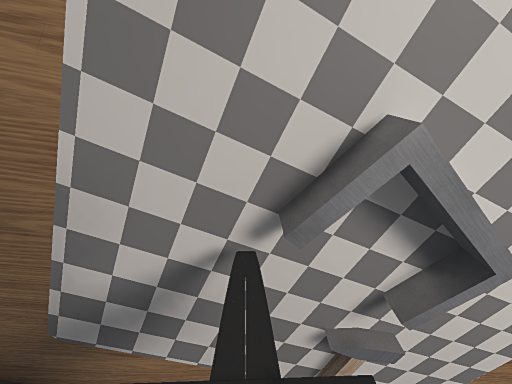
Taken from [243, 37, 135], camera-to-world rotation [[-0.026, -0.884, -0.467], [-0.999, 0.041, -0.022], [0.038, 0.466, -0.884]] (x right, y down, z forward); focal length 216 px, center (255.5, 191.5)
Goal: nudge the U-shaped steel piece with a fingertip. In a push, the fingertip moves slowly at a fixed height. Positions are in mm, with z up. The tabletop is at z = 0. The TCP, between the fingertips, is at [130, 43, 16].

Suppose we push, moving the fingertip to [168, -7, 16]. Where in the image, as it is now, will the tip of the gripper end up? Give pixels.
[318, 206]

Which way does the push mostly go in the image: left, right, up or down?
right

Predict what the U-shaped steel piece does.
It slides, and turns clockwise by about 15° (seen from above).

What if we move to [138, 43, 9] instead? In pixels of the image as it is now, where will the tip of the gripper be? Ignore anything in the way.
[245, 237]

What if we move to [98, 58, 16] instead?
[229, 284]

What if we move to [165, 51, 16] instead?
[231, 214]
